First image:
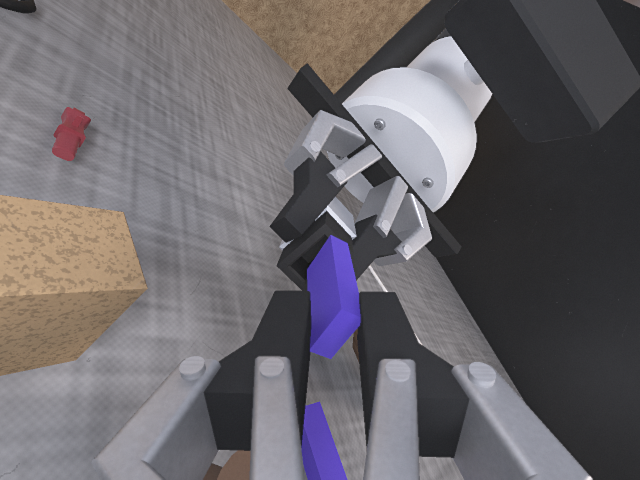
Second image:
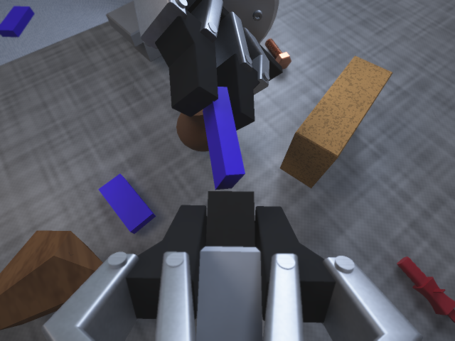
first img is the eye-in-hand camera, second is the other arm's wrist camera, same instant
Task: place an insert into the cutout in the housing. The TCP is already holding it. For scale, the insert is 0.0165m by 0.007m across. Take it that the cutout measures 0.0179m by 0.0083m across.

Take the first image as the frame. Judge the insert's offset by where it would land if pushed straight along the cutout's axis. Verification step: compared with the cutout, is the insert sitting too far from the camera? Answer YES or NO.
NO
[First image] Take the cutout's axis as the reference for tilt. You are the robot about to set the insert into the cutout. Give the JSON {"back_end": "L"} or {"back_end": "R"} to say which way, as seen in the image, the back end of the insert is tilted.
{"back_end": "R"}
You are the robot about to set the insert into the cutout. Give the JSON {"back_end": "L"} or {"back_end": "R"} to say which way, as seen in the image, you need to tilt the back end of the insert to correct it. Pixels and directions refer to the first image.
{"back_end": "L"}
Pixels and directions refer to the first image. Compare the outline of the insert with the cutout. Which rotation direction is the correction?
Clockwise
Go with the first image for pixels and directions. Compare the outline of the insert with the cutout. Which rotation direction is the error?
Counterclockwise
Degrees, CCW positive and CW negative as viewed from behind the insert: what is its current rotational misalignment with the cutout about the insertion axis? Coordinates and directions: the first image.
17°
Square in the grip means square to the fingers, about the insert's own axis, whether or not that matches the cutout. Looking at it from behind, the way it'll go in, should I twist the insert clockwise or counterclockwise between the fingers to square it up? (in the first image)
counterclockwise
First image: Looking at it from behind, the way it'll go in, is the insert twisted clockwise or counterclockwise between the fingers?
clockwise
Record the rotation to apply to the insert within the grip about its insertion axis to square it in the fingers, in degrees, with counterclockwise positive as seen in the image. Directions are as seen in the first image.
+31°
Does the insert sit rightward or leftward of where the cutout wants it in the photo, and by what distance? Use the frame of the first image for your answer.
Rightward, 4.4 mm
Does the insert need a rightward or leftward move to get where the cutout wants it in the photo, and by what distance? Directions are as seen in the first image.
Leftward, 4.4 mm
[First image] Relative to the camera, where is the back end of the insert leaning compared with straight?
Away from the camera
